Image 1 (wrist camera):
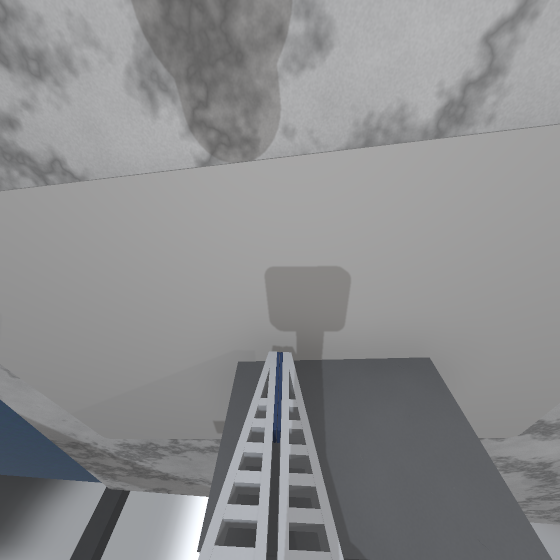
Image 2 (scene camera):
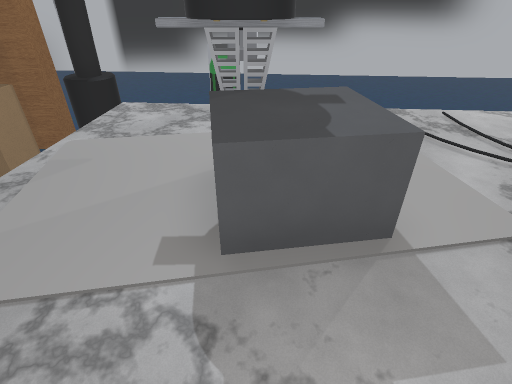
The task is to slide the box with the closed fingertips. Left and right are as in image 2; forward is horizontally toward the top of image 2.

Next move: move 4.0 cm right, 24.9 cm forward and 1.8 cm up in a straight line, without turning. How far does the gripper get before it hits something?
All the way
